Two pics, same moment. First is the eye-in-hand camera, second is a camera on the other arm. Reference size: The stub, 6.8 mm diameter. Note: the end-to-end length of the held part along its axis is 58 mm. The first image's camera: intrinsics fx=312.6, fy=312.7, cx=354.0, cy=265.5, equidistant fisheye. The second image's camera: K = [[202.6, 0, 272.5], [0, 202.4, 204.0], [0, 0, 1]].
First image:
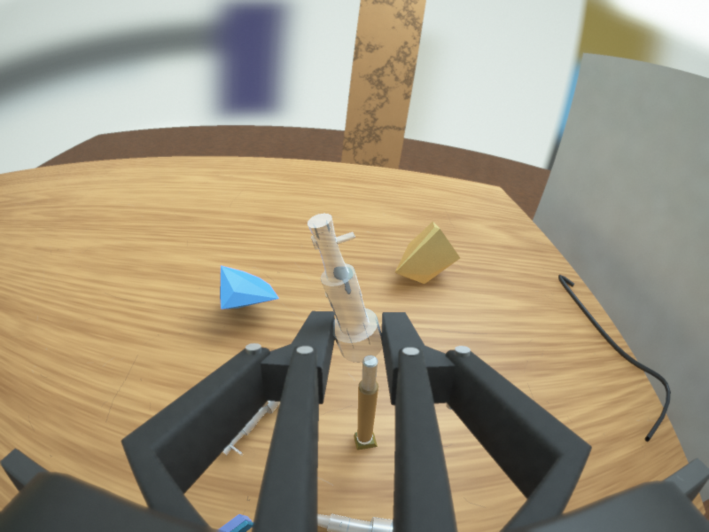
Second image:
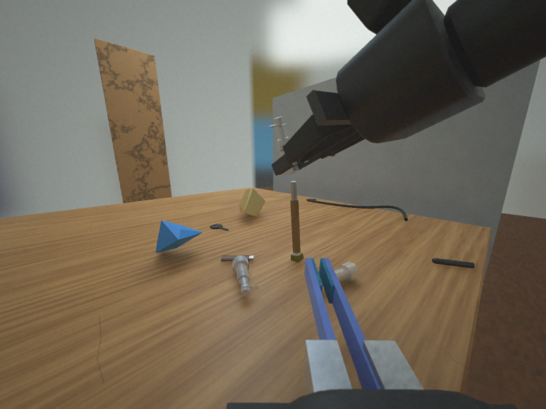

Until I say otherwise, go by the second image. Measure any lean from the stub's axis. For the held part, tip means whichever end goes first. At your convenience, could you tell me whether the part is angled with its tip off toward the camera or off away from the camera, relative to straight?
Away
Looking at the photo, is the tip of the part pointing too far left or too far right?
It's pointing too far right.
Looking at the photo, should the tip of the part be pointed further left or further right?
It should be pointed further left.
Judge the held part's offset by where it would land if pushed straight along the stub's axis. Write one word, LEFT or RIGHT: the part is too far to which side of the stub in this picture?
LEFT
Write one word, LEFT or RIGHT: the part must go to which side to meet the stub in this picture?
RIGHT
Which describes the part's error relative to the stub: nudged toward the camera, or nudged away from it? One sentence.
It's nudged toward the camera.
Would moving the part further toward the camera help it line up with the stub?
No
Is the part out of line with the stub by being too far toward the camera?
Yes
